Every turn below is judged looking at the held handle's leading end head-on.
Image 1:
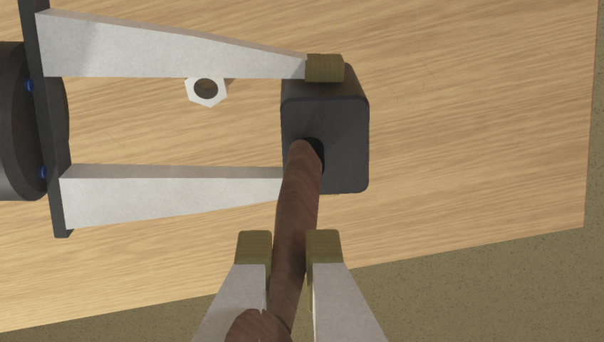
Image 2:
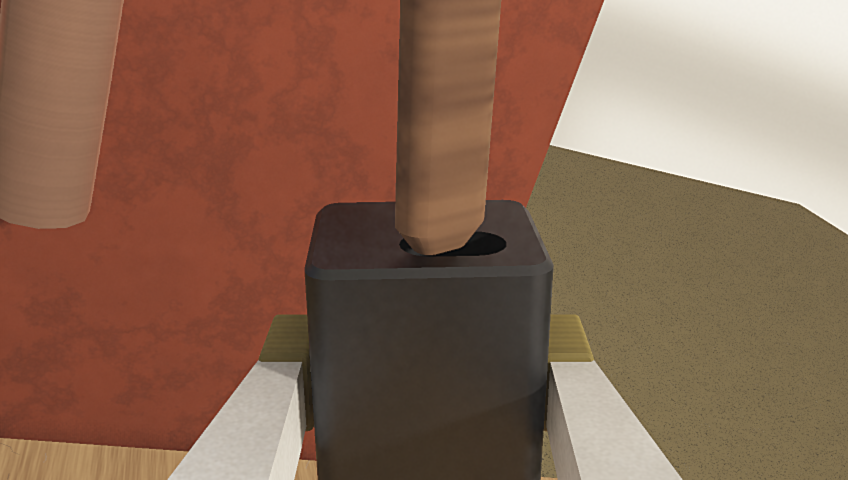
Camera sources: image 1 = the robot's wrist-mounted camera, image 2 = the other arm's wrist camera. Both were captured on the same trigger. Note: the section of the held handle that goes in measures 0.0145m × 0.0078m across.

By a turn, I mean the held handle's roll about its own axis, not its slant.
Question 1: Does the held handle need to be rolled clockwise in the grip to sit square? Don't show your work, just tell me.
no

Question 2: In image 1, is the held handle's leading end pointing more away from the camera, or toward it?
away
